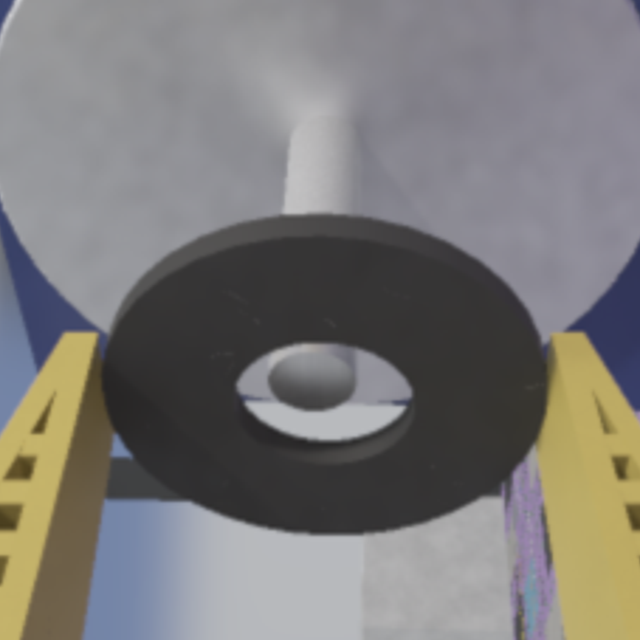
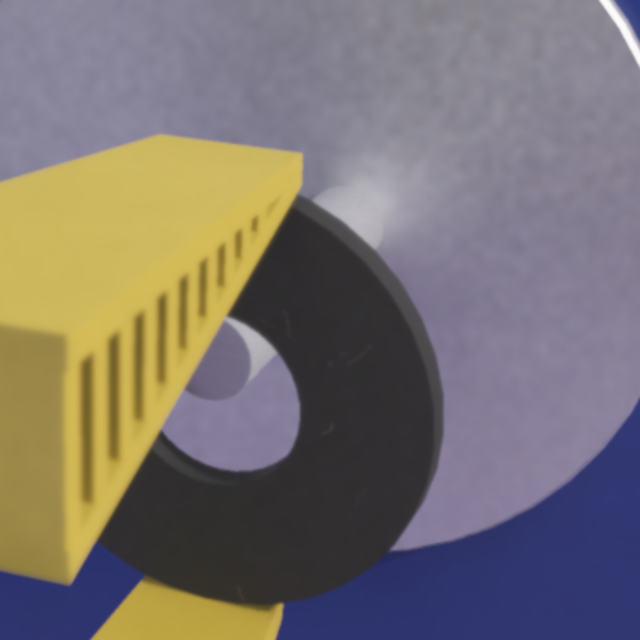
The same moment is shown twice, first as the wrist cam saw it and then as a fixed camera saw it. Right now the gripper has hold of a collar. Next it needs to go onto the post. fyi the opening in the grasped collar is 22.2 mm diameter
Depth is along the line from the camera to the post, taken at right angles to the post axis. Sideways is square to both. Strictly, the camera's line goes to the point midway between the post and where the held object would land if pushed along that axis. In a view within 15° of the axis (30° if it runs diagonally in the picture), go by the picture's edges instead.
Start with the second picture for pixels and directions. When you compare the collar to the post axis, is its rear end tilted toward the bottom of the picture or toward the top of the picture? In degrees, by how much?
0°
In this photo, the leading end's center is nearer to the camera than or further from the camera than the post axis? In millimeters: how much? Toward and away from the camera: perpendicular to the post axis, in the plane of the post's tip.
nearer, 0.8 mm
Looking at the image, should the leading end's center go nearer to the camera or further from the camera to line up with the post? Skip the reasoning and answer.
further
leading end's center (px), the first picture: (325,382)
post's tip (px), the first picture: (312,382)
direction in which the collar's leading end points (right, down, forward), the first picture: [0.04, -0.74, 0.67]
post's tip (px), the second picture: (207,357)
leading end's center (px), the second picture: (224,386)
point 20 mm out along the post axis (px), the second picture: (139,422)
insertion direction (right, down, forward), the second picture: [0.43, -0.36, 0.83]
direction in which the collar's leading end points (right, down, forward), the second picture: [0.43, -0.35, 0.83]
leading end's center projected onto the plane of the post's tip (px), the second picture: (234,376)
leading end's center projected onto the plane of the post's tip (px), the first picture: (325,363)
